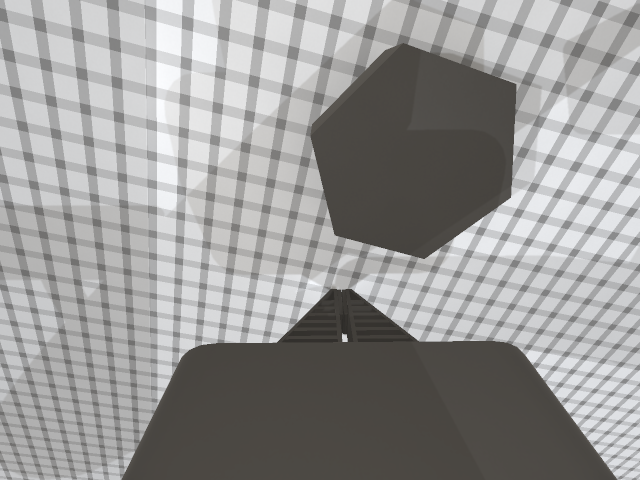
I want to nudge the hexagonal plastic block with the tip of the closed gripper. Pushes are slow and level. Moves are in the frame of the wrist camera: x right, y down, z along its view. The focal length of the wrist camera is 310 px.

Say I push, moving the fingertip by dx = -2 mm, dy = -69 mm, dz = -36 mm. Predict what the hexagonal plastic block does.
It slides, and turns clockwise by about 30° (seen from above).
